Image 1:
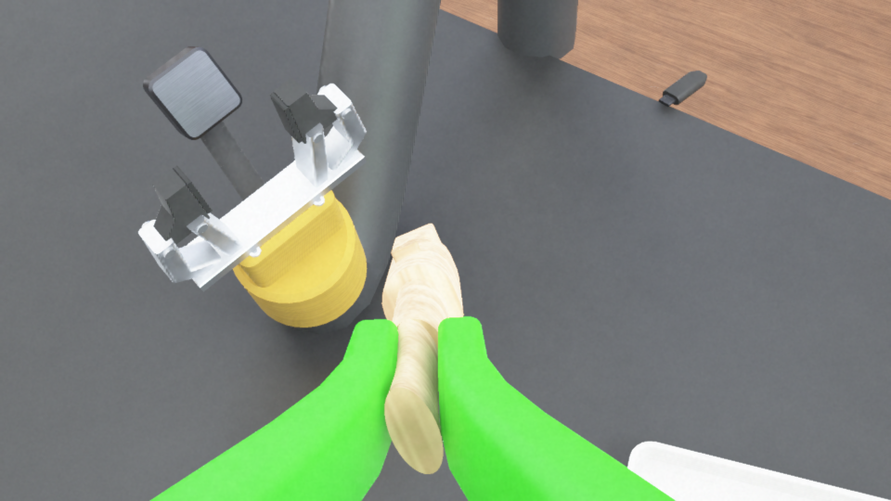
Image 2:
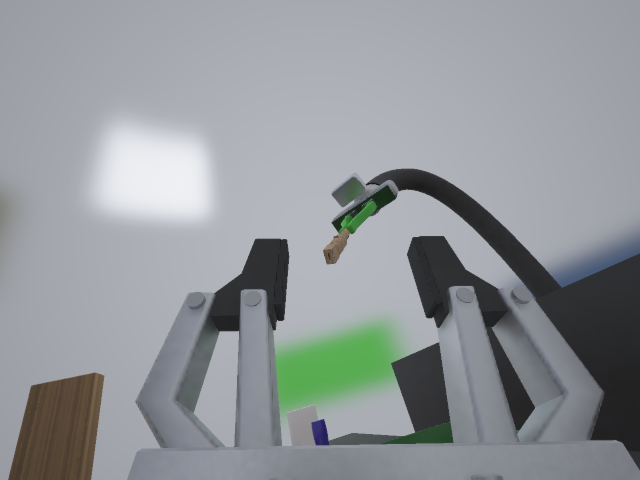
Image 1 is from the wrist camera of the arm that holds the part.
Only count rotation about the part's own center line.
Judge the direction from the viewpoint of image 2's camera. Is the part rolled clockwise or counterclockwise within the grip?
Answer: Clockwise
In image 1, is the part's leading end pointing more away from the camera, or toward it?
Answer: Away
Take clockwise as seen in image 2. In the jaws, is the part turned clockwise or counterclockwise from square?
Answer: Clockwise
